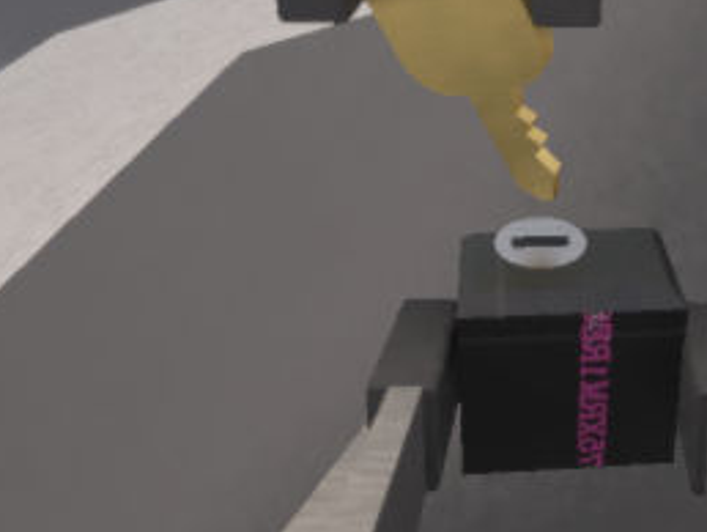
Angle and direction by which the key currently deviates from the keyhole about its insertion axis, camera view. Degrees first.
31.4° clockwise
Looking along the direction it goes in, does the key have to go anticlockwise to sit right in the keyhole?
Yes
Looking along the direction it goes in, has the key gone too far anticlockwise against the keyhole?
No
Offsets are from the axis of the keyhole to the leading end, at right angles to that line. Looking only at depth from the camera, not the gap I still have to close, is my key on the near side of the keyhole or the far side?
It's on the far side.
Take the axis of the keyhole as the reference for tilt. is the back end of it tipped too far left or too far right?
left
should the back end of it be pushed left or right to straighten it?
right
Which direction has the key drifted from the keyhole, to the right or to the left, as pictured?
It has drifted to the right.
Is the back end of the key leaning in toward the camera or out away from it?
toward
